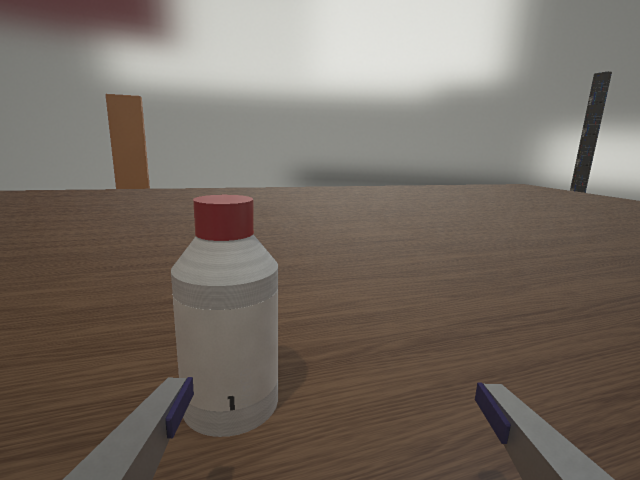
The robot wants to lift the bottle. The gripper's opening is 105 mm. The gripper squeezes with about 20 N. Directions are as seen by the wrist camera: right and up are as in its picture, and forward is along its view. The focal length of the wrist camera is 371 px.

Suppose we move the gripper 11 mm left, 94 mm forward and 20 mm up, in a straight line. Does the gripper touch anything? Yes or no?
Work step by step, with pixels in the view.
Path of the gripper's tip: (335, 387) to (312, 295)
Height above the table: 55 mm to 49 mm
After 34 mm, a finger hits the bottle at (209, 347).
Answer: Yes

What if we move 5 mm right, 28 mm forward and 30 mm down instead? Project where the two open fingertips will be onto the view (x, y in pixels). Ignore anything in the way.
(226, 427) and (460, 431)

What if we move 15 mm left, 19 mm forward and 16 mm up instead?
(173, 330) and (421, 335)

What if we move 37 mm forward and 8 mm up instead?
(220, 338) and (443, 343)

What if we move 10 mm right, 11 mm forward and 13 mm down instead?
(227, 406) and (487, 410)
